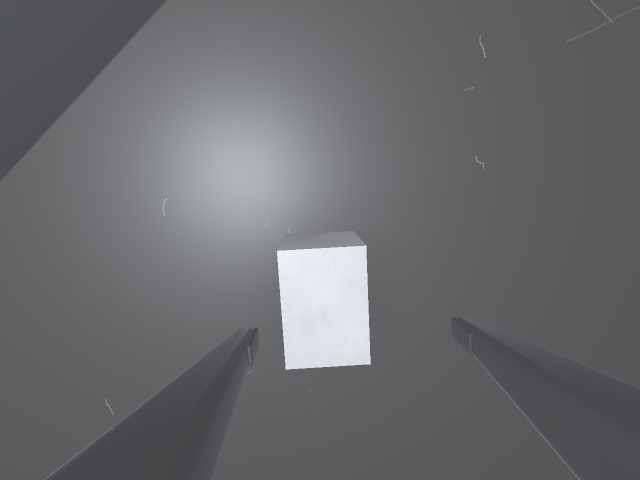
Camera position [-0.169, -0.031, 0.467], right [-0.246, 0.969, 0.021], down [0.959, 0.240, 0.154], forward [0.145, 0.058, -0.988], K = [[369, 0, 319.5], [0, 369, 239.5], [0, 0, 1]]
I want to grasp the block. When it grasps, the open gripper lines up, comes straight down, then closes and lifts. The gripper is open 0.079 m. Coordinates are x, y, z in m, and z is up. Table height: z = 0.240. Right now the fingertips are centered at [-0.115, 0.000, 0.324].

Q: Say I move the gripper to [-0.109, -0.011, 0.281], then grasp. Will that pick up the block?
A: Yes.
